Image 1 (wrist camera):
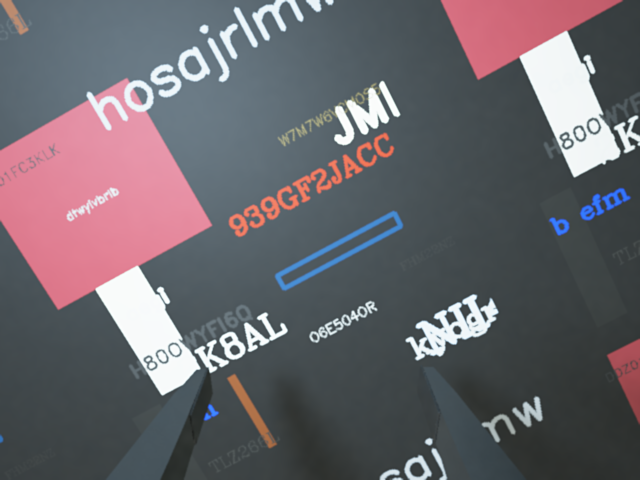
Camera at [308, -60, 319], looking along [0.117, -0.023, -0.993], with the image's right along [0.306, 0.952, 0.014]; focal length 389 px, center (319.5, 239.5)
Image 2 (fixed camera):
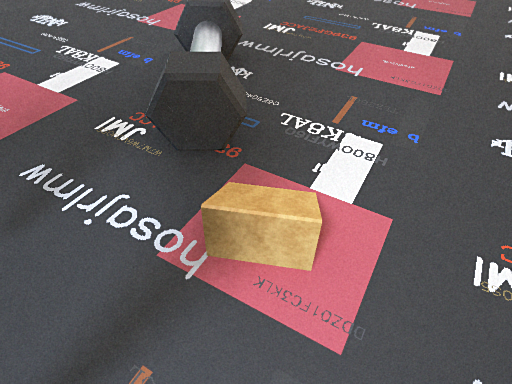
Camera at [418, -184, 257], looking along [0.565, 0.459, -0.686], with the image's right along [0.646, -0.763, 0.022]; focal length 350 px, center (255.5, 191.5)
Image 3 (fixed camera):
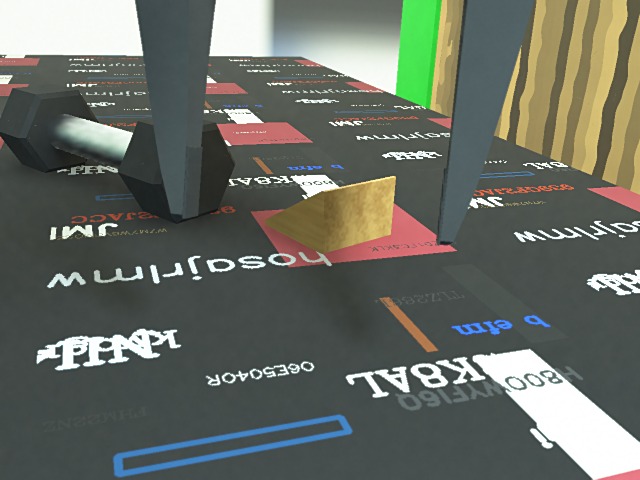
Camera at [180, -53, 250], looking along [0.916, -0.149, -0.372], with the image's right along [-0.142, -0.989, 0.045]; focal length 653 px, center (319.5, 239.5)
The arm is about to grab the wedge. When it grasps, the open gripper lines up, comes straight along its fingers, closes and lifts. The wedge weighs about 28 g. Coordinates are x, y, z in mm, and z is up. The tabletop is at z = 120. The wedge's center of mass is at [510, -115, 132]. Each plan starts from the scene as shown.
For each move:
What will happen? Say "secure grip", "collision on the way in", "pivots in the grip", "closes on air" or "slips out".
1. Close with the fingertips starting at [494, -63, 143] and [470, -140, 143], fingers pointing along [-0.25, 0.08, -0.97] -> slips out
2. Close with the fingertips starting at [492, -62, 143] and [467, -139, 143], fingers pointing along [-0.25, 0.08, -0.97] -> slips out
